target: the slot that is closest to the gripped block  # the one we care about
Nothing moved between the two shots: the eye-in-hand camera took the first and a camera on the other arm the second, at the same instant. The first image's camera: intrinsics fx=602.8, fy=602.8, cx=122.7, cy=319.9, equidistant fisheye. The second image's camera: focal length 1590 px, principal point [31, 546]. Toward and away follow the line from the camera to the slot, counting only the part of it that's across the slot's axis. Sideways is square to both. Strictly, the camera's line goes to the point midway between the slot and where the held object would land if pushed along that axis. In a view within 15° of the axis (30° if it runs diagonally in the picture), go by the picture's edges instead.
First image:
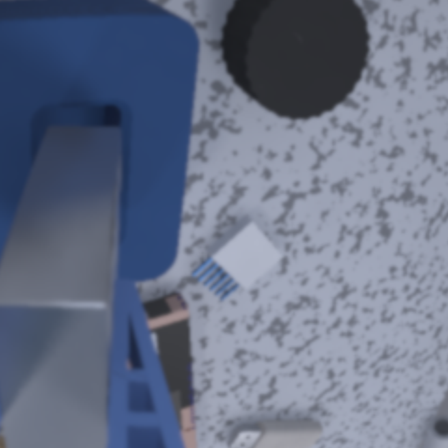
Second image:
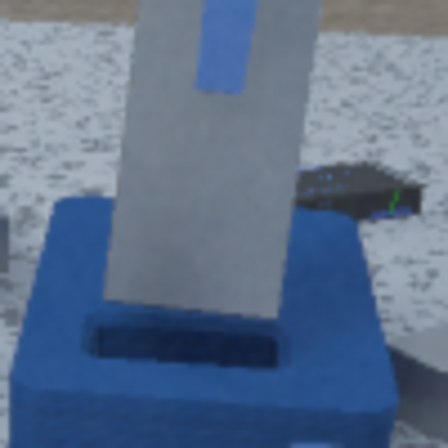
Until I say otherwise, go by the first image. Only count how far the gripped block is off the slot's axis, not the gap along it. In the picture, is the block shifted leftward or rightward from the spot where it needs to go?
It's shifted leftward.
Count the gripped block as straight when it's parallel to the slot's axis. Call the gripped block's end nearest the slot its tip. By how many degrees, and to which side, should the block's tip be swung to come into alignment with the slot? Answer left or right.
15 degrees, left
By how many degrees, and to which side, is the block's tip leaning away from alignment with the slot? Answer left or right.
15 degrees, right
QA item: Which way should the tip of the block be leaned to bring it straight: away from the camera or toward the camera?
The tip should be leaned 10° toward the camera.
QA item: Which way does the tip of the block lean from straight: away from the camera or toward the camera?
The tip leans 10° away from the camera.
